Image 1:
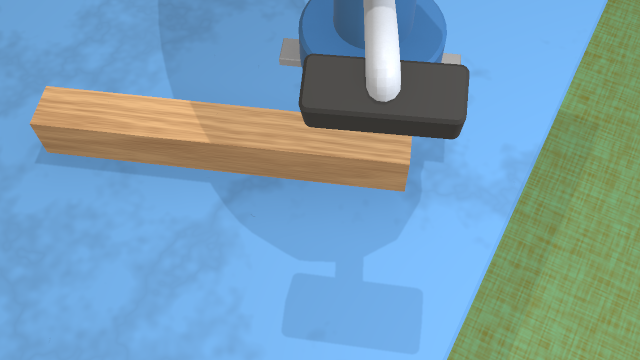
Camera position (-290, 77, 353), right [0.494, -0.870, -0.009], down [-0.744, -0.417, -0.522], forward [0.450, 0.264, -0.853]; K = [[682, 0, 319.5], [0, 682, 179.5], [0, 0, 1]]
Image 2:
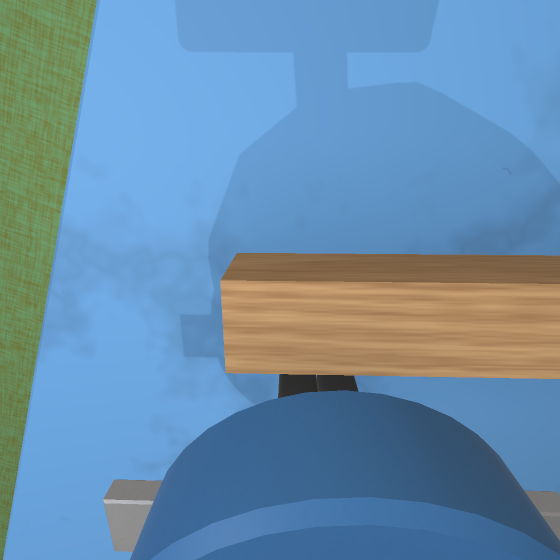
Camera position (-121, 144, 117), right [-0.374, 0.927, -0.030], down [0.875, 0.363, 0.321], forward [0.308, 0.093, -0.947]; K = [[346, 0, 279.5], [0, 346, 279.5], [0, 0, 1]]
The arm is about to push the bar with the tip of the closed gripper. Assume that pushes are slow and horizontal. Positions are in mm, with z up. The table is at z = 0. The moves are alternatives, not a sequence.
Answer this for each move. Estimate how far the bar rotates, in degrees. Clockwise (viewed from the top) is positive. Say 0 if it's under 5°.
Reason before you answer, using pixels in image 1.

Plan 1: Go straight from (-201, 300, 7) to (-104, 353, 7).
Center of mass: (224, 138)
Path: (65, 216) to (100, 68)
Looking along the push, its line passes 88 mm left of the center of mass.
Pushing on the left turns it clockwise.
Answer: 29

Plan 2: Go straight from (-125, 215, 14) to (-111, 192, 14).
Center of mass: (224, 138)
Path: (259, 173) to (305, 171)
Looking along the push, its line passes 26 mm right of the center of mass.
The fingertip meets that side 80° from head-on, so it slides along it, and the force ends up near the center of mass.
Answer: 0
